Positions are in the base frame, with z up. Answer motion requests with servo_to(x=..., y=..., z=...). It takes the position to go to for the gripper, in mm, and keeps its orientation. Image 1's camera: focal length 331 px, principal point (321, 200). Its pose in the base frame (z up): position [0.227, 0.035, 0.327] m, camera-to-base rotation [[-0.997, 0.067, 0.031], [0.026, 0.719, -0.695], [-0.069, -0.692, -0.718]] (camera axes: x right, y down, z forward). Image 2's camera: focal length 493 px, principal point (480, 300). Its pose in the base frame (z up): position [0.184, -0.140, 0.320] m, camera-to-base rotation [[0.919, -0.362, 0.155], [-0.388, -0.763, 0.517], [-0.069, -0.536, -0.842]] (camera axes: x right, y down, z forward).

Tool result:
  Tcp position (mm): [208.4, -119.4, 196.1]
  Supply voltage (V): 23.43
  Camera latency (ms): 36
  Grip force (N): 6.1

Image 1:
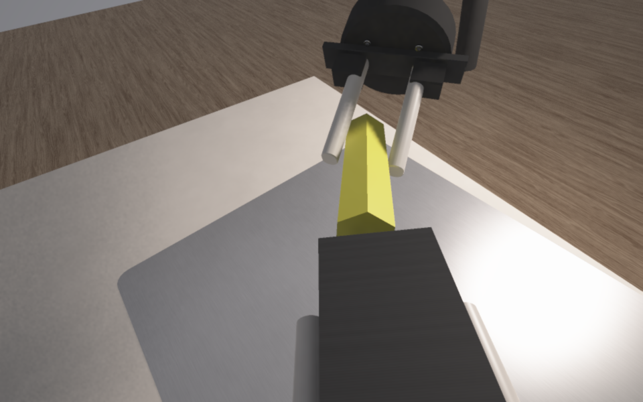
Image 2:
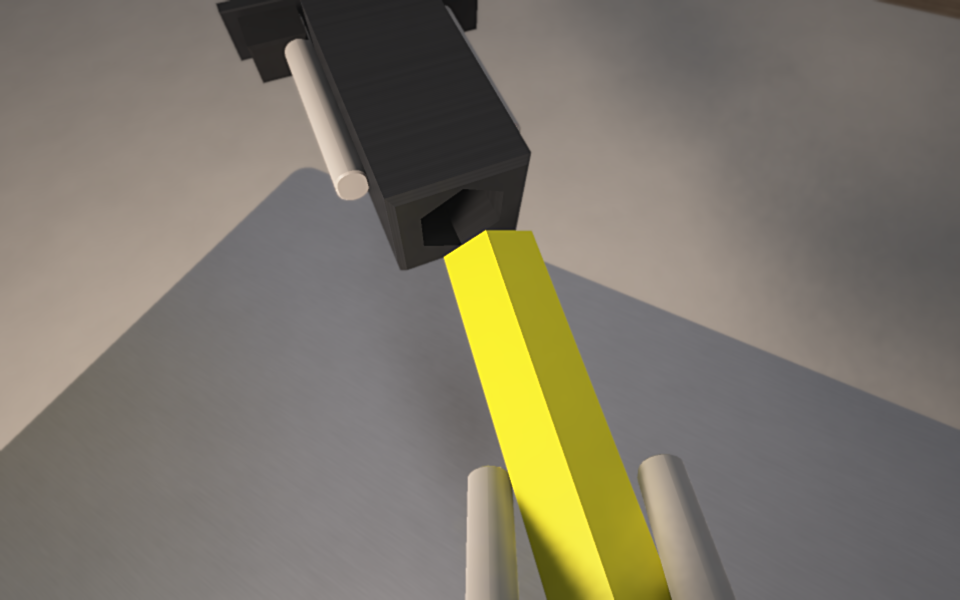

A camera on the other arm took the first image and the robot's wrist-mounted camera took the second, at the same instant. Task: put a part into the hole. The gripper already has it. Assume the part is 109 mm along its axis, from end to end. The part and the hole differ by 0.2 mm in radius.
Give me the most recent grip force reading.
6.1 N
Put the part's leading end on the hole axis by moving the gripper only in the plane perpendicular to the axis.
servo_to(x=206.0, y=-119.3, z=195.4)
